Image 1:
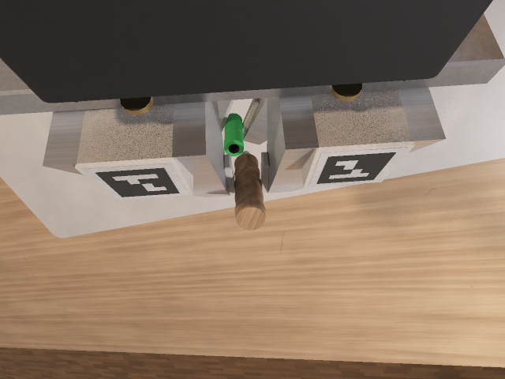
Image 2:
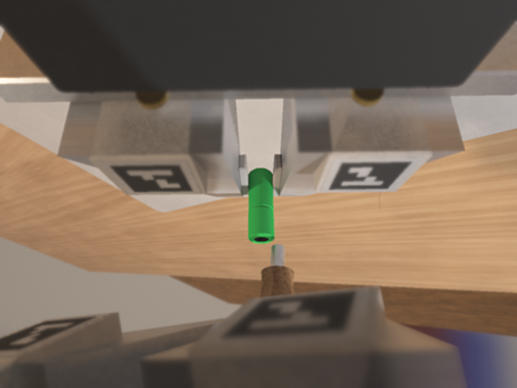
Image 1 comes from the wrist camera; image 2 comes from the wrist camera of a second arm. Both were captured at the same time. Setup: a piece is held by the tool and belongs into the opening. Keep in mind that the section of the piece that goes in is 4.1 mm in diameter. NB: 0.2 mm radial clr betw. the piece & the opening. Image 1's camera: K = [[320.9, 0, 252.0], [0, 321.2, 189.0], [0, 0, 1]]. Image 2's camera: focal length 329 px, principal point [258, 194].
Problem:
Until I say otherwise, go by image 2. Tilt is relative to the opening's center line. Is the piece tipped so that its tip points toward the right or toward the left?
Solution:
Its tip points toward the right.

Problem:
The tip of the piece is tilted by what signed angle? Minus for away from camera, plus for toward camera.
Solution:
-8°

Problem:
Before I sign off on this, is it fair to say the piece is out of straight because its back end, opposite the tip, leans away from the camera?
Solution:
No

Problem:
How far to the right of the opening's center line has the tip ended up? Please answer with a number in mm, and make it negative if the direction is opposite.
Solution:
4.9

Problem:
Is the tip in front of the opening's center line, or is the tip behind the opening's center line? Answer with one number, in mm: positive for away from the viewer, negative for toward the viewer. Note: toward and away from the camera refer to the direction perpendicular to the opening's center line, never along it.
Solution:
-0.1

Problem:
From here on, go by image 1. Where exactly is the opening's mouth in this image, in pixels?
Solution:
[234, 148]

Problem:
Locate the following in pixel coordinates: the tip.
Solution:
[245, 155]

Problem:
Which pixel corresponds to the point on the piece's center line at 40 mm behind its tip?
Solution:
[250, 214]

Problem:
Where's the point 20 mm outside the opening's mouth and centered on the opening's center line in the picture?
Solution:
[234, 179]

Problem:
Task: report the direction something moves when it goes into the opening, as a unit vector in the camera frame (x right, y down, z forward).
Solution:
[-0.05, -0.65, 0.76]

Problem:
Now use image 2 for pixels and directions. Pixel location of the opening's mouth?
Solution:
[261, 239]

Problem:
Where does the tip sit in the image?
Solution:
[277, 247]

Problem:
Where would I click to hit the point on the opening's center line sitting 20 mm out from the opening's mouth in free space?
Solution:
[262, 308]

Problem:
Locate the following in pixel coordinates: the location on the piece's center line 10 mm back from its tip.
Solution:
[277, 279]

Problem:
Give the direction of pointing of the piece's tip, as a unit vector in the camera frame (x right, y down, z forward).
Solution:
[0.04, -0.80, 0.60]

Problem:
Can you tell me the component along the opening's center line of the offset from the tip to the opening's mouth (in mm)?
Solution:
2.6 mm

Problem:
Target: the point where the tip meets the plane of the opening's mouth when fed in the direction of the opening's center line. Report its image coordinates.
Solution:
[277, 239]

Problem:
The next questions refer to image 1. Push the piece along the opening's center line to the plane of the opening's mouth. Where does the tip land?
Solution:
[245, 151]
